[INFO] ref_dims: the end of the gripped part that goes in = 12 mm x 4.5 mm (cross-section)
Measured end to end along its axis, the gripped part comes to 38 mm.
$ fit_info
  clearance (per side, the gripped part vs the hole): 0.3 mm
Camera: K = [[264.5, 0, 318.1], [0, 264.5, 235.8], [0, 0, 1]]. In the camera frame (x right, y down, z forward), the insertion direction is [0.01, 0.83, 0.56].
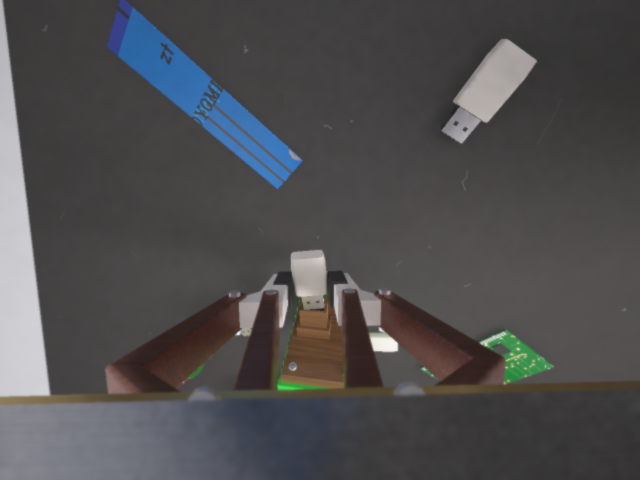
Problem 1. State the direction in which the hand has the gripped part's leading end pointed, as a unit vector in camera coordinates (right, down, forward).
[0.09, 0.84, 0.54]

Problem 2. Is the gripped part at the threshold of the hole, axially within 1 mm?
Yes

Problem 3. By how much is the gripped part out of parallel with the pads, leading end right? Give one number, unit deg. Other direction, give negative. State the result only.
5

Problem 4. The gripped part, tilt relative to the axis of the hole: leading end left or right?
Right

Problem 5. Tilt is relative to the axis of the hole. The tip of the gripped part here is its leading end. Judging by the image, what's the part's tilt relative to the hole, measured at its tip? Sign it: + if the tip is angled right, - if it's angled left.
4°

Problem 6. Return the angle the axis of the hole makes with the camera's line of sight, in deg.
41°

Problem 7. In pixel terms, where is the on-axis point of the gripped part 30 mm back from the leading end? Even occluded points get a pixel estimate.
x=308, y=266

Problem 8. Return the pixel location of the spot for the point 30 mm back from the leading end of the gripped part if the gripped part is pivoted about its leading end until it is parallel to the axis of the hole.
x=312, y=266

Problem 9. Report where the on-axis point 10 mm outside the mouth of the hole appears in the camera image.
x=313, y=294

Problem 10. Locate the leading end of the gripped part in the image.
x=314, y=306

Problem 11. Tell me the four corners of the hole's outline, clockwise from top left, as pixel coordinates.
x=304, y=302, x=325, y=304, x=323, y=311, x=302, y=308

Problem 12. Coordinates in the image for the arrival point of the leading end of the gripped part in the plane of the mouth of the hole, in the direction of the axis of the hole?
x=314, y=306

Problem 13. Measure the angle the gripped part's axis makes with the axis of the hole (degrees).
4°
